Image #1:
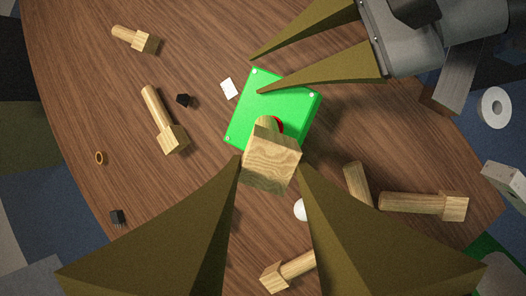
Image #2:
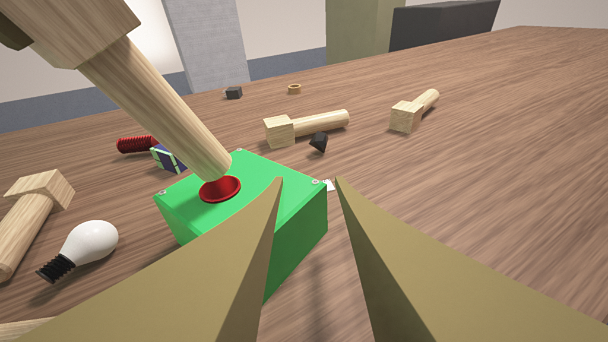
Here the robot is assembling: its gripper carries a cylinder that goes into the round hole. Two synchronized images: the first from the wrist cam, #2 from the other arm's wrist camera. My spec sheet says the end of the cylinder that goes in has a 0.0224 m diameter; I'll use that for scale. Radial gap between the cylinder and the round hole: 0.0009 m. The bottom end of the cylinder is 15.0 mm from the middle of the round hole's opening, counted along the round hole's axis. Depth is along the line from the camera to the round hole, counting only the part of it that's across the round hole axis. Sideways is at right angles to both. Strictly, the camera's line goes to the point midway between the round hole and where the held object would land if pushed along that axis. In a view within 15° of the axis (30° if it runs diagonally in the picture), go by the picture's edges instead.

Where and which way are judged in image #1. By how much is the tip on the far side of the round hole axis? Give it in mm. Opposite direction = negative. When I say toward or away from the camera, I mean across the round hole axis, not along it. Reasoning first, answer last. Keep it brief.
Image #1: tip at (265, 125), round hole at (270, 128)
Image #2: tip at (217, 168), round hole at (219, 186)
Let g be the gap along the axis, d the offset away from image #1's camera, and s the offset downward in image #1
s ≈ -3.0 mm
In image #1 it looks 3.9 mm out along the axis: 0.29 g + 0.96 d + 0.02 s = 3.9
In image #2 it looks 11.1 mm out along the axis: 0.82 g + 0.46 d + 0.34 s = 11.1
Solving: g = 15.0 mm, d = -0.4 mm
Final answer: -0.4
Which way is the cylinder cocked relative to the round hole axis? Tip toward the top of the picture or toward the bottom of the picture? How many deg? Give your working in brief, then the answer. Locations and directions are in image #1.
Tip at (265, 125)
50 mm back along its center line: (266, 139)
If it were straight, that would be at (246, 126)
The difference has a component of 14.3 px toward the bottom of the picture
At about 1.29 px/mm, that's 14.3 / 1.29 = 11.1 mm
Its rear end leans asin(11.1 / 50) = 13° that way, so its tip points toward the top of the picture
Final answer: Up, 13°
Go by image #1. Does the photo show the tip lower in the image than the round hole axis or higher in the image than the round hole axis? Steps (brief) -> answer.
Tip at (265, 125), round hole at (270, 128)
Gap along the axis ≈ 15.0 mm
Pushed straight in, it lands at (270, 125)
Its miss has a component of 2.9 px toward the top of the picture
Scale that way ≈ 0.98 px/mm
Offset = 2.9 / 0.98 = 3.0 mm
Final answer: Higher
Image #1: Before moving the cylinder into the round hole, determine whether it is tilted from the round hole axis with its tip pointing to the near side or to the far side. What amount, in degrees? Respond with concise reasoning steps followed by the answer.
Tip at (265, 125)
50 mm back along its center line: (266, 139)
If it were straight, that would be at (246, 126)
The difference has a component of 17.8 px to the near side
At about 1.21 px/mm, that's 17.8 / 1.21 = 14.7 mm
Its rear end leans asin(14.7 / 50) = 17° that way, so its tip points to the far side
Final answer: Far side, 17°
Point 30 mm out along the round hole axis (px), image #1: (260, 129)
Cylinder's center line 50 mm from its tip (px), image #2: (154, 104)
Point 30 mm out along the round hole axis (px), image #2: (206, 147)
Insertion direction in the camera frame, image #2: [0.07, 0.81, 0.58]
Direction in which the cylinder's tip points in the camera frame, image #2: [0.33, 0.59, 0.73]
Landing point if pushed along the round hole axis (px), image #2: (223, 187)
